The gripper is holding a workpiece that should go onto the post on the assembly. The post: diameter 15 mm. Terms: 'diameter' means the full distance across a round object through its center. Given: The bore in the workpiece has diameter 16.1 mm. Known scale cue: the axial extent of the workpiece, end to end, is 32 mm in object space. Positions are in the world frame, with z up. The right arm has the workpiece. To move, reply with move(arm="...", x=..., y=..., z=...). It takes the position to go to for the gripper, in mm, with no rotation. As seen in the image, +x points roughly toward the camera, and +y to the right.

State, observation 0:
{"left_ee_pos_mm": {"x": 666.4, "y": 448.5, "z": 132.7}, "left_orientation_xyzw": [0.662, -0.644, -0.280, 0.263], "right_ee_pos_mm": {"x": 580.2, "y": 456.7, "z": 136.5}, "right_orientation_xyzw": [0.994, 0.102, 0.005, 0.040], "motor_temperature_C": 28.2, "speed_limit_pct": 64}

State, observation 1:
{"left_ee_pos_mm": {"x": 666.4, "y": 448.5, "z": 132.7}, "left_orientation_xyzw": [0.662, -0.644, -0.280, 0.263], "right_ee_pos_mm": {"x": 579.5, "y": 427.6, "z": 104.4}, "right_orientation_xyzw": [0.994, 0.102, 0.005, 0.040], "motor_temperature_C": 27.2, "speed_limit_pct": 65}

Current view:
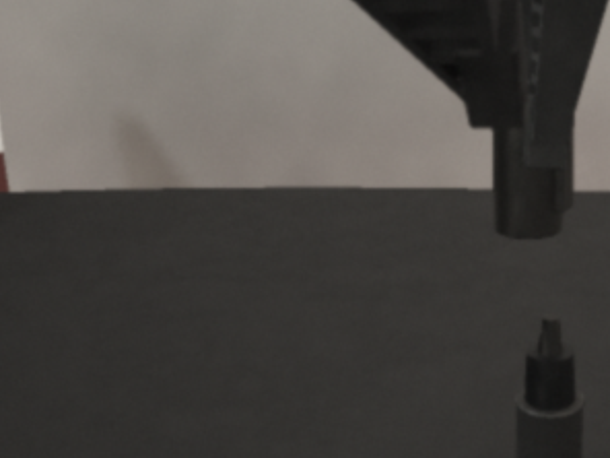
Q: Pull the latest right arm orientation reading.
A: [0.994, 0.102, 0.005, 0.040]
